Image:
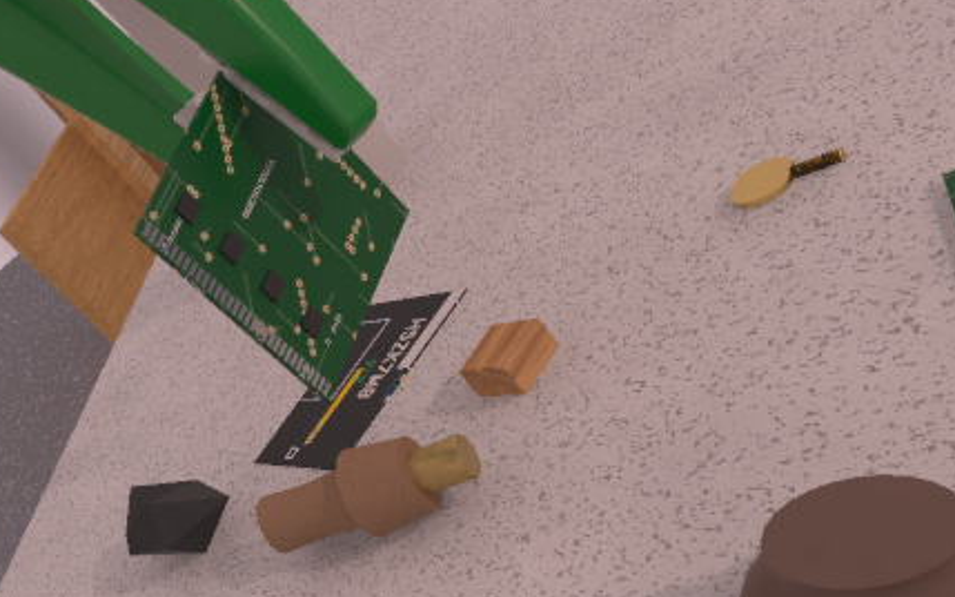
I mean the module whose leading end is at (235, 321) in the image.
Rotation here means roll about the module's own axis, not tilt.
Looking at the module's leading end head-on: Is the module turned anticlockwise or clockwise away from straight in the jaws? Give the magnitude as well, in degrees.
clockwise, 27.9 degrees

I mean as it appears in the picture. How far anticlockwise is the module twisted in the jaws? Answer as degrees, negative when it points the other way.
-27.9

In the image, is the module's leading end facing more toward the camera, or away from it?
toward

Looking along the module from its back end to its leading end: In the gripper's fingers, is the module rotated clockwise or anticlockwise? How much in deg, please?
anticlockwise, 27.9 degrees
